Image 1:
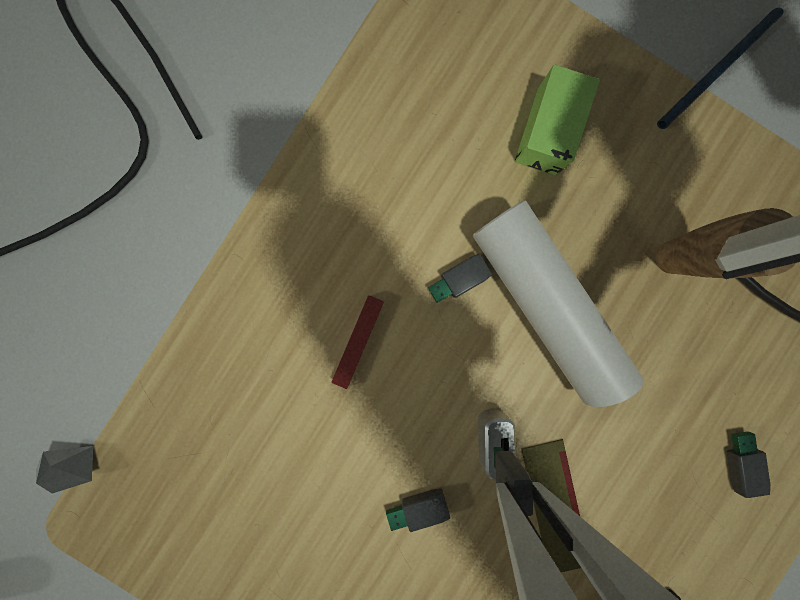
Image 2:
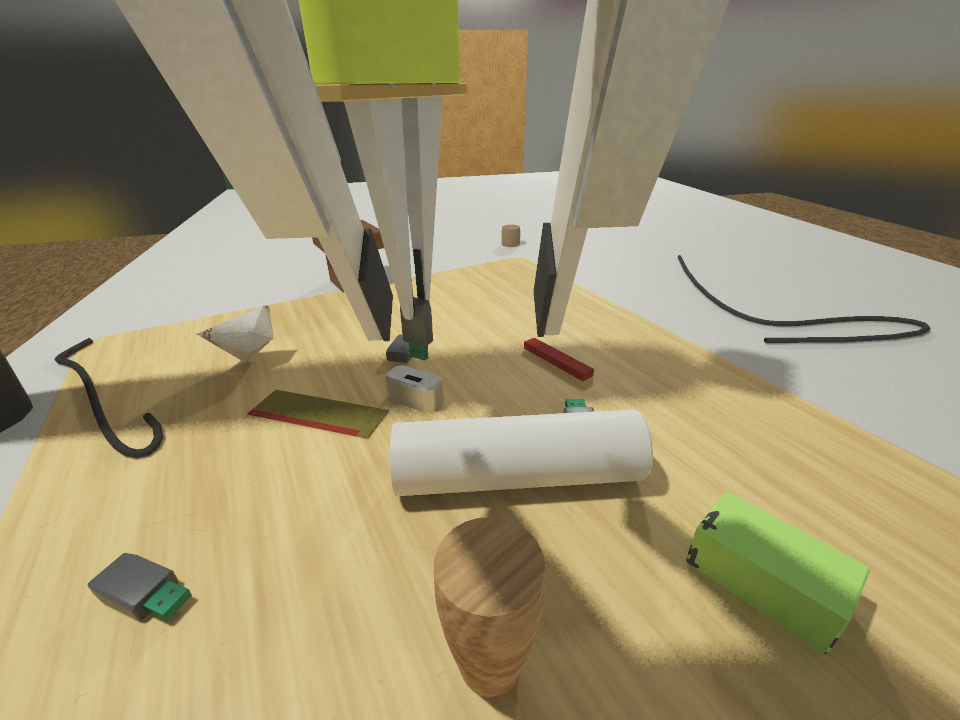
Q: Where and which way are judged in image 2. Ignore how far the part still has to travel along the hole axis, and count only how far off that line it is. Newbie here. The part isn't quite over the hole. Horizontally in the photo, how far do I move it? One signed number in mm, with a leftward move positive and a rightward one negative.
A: +5.4 mm

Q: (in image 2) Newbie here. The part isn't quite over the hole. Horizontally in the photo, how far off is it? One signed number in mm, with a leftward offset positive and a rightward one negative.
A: -5.4 mm

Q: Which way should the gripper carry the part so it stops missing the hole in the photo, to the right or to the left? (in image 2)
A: It should carry it to the left.

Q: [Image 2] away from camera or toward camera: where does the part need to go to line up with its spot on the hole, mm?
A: toward camera, 6.4 mm
